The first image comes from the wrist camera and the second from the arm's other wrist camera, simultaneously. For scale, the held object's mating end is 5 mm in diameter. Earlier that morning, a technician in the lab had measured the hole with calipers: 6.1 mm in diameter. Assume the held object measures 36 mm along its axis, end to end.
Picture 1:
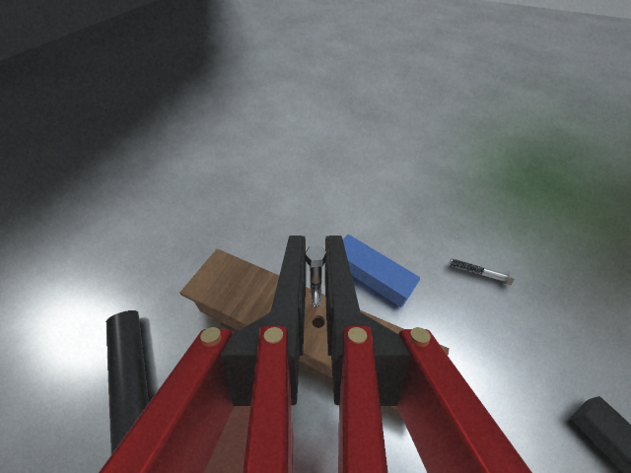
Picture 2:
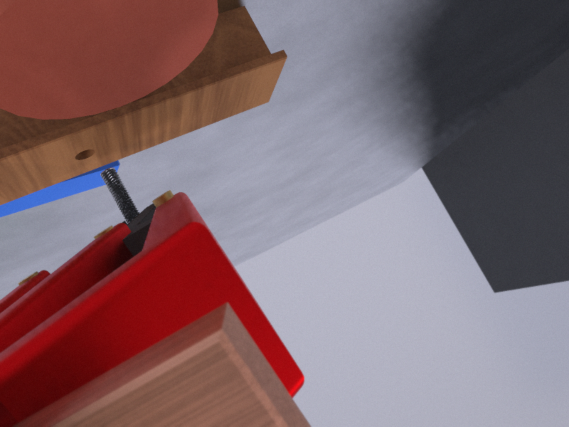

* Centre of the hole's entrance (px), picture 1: [318, 321]
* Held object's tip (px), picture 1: [315, 302]
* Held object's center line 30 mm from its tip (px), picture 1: [315, 262]
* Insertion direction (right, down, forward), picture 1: [-0.03, 0.63, 0.78]
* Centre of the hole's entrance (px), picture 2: [85, 154]
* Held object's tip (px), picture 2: [107, 171]
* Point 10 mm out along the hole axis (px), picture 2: [98, 183]
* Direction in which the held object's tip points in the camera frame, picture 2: [-0.50, -0.86, 0.07]
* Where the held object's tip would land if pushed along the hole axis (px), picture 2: [100, 156]
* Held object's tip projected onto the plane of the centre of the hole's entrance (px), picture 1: [315, 307]

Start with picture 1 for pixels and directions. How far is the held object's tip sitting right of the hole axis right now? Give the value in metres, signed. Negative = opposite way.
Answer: -0.0019

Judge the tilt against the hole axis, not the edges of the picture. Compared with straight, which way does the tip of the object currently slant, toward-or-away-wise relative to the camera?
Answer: Toward the camera

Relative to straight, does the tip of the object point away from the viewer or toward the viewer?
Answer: toward

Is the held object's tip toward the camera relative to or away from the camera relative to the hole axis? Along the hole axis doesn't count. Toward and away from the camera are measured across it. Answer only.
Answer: Away

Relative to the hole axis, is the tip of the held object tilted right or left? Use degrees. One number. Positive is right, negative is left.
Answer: +2

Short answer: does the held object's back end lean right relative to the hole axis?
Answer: No

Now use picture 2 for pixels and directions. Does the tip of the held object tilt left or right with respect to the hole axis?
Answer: Left

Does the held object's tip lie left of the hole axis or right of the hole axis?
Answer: Right

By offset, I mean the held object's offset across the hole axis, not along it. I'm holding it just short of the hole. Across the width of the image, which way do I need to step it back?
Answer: To the left.
